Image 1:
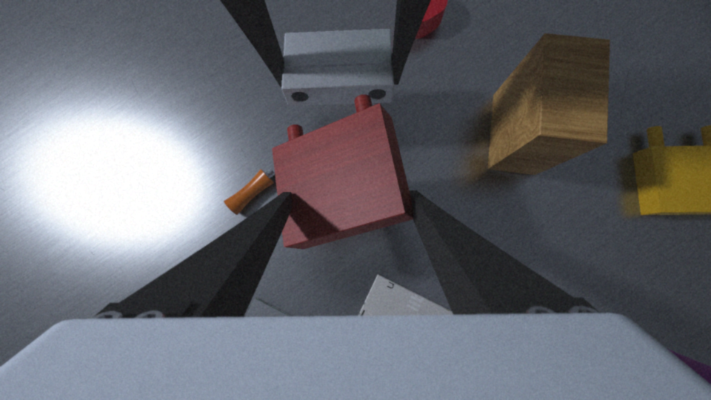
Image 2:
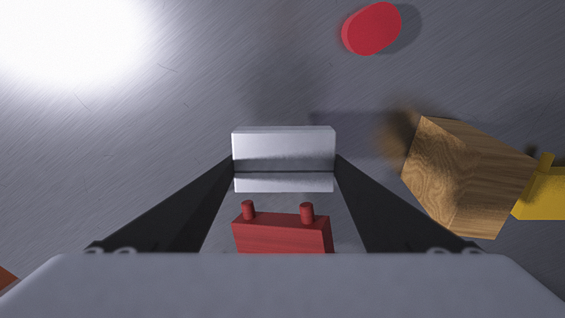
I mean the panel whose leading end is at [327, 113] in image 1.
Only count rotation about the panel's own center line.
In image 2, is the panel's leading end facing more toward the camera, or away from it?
Toward
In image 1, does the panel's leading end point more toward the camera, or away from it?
Away
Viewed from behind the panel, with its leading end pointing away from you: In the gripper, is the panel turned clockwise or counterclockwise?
Counterclockwise
